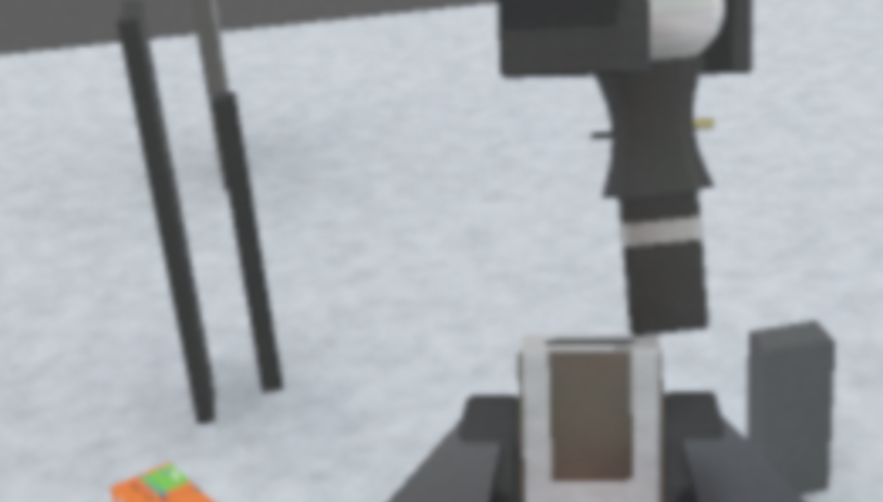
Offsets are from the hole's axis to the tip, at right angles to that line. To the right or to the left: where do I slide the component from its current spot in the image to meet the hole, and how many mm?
To the left, 10 mm

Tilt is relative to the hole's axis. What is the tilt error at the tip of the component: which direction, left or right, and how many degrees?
Right, 4.2°

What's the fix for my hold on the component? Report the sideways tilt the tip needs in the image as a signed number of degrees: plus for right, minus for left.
-4.2°
